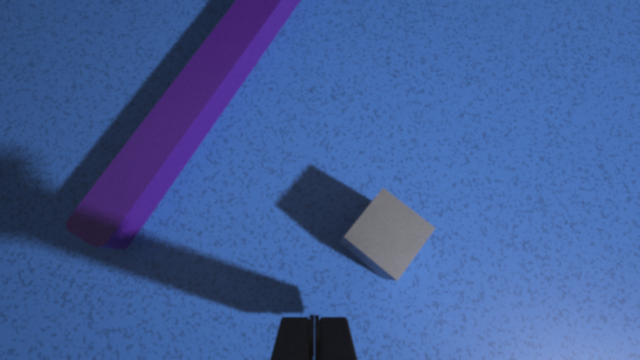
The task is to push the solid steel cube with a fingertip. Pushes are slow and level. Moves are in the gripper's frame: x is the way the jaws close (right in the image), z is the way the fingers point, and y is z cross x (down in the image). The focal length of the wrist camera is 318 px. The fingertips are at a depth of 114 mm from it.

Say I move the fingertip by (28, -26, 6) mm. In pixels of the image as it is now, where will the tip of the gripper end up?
(388, 252)

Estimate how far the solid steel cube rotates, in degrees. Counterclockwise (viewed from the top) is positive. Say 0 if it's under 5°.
42

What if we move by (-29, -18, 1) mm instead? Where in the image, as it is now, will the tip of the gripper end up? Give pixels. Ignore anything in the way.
(235, 275)

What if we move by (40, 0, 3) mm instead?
(423, 324)
